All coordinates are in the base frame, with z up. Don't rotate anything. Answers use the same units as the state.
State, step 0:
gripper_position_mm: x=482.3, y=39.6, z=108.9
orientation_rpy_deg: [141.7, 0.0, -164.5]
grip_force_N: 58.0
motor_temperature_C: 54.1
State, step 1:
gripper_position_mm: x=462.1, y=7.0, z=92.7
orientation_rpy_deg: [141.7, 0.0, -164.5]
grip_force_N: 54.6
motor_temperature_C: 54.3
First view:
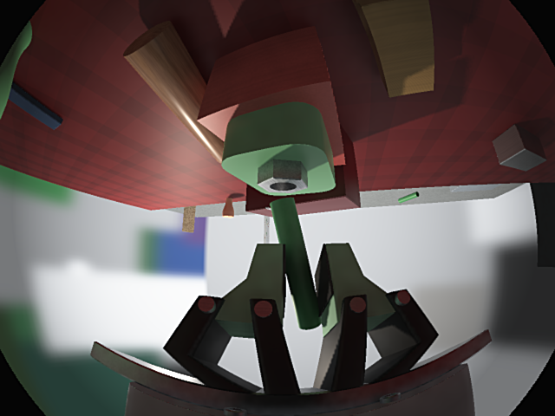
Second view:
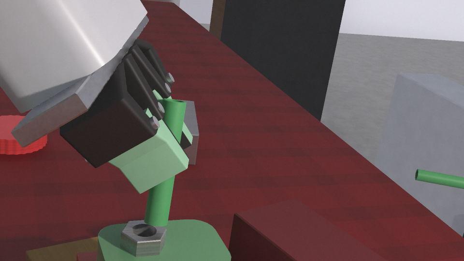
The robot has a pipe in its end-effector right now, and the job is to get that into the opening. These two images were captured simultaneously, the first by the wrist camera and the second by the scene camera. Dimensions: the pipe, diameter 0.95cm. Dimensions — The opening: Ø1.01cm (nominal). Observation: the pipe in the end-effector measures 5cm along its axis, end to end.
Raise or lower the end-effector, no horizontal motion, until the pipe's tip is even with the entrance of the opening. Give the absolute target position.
x=462.1, y=7.0, z=88.3

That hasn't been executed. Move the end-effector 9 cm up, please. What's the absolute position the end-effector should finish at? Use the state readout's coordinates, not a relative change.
x=462.1, y=7.0, z=182.7

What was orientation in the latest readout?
[141.7, 0.0, -164.5]
